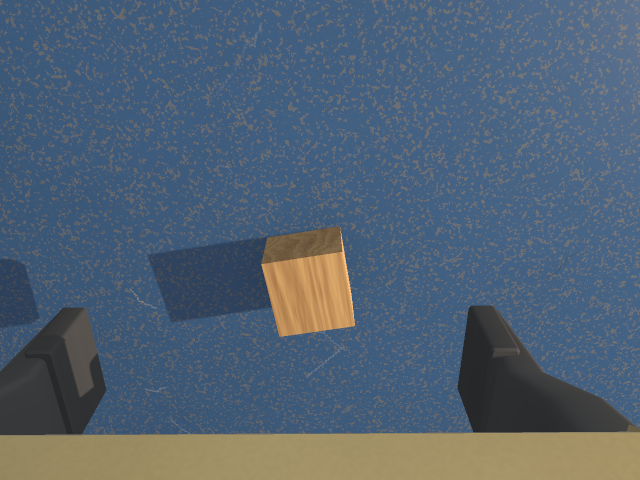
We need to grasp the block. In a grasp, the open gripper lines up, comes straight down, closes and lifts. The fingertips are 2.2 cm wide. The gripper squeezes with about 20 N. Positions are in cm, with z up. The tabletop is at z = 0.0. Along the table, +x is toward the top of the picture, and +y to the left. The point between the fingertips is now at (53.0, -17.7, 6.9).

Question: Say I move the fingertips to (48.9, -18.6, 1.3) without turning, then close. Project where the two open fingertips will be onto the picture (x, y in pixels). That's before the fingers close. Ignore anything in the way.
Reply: (199, 346) and (433, 345)

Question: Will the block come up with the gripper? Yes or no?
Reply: No

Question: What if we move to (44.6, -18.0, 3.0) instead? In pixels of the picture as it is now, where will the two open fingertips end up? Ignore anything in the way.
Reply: (186, 463) and (416, 462)

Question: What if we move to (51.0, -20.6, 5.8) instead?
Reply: (230, 383) and (546, 381)
